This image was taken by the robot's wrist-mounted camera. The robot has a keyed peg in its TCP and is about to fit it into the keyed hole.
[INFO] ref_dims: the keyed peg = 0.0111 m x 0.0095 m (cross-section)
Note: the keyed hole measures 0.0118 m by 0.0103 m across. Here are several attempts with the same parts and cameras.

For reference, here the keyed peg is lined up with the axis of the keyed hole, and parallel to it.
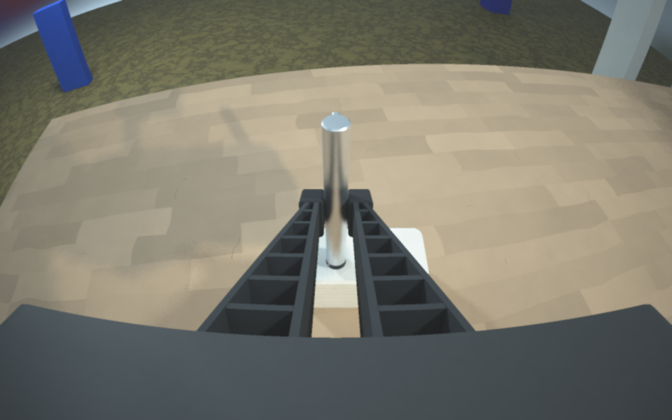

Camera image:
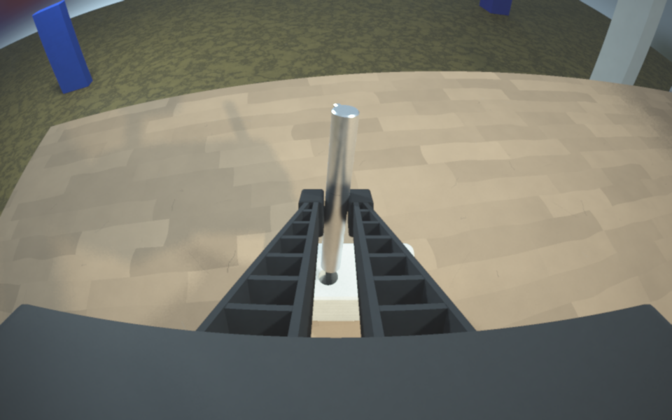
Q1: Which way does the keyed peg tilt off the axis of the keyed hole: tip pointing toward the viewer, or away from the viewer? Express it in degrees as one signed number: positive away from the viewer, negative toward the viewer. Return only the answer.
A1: -9
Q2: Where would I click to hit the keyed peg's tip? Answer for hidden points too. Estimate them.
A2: (330, 265)
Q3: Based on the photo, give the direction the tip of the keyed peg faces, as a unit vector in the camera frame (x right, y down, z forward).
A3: [-0.07, 0.76, 0.65]

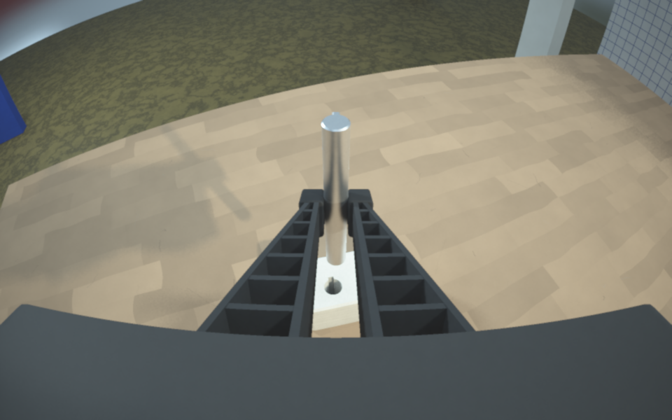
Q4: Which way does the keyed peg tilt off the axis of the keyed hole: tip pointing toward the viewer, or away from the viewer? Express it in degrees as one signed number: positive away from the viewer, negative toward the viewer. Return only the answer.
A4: 0
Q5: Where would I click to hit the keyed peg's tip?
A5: (335, 258)
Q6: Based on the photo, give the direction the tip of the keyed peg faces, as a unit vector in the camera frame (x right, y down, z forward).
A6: [0.00, 0.65, 0.76]

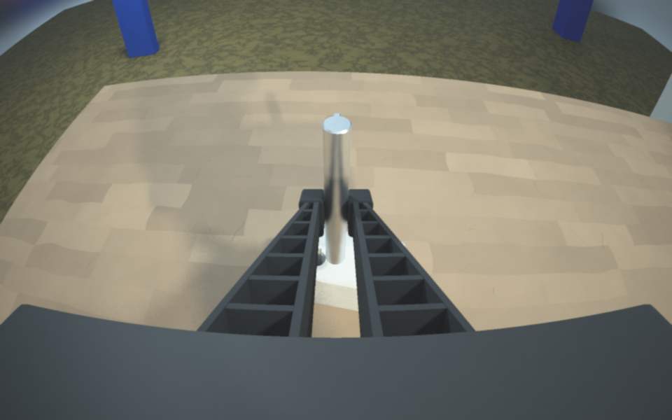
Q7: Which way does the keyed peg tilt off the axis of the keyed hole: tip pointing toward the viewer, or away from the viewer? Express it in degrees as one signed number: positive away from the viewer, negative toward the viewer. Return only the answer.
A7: +1
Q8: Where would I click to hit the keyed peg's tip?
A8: (335, 256)
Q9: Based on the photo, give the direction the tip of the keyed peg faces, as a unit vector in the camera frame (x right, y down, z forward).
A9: [-0.01, 0.63, 0.77]
